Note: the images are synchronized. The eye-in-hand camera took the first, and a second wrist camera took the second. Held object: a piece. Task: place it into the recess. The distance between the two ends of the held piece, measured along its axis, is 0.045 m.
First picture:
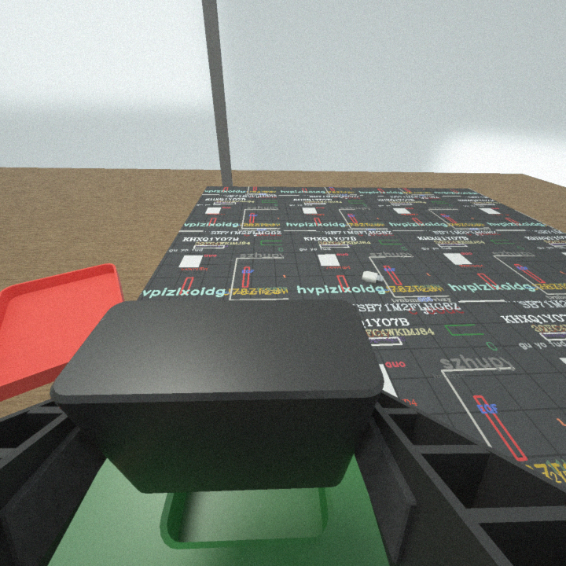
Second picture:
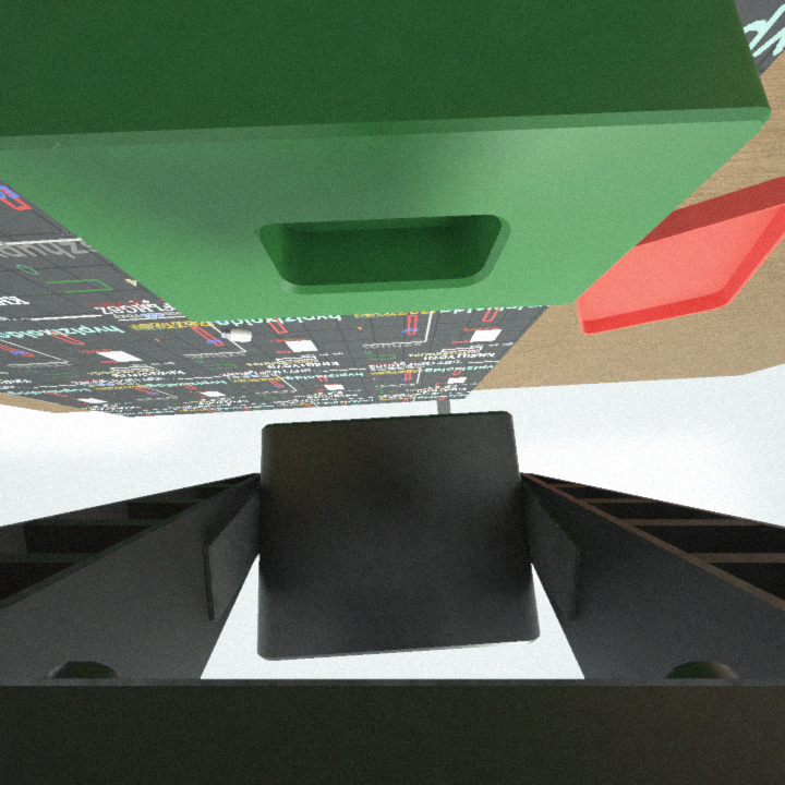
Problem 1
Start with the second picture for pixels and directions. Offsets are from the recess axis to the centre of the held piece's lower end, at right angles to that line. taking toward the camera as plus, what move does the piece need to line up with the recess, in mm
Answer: -1.1 mm

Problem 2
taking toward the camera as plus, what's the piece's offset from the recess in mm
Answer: +1.1 mm

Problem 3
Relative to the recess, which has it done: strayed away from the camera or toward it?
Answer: toward

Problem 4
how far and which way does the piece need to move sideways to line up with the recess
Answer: 0.7 mm right

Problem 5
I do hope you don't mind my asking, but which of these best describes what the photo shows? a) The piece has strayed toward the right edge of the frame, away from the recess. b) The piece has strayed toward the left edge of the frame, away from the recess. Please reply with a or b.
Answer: b

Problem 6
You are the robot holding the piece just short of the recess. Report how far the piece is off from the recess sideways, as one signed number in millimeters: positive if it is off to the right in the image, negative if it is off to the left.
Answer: -0.7 mm
